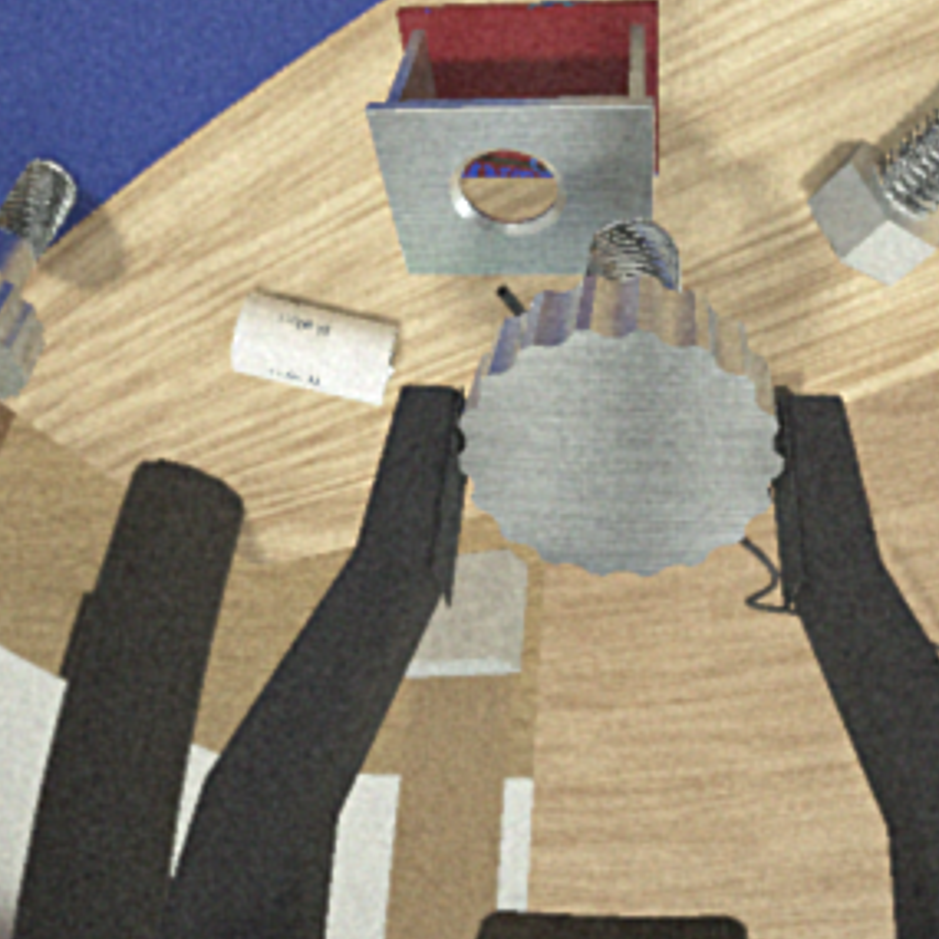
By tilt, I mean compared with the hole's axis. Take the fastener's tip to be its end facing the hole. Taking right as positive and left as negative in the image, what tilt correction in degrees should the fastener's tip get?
-3°

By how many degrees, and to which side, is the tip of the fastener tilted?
3° to the right

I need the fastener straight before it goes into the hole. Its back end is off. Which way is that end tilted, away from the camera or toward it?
Toward the camera.

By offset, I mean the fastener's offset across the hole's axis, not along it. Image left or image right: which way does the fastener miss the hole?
Image right

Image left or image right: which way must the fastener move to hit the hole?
Image left

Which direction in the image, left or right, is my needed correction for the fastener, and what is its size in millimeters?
Left, 28 mm

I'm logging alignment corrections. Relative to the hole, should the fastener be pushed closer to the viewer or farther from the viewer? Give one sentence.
It should be pushed closer to the viewer.
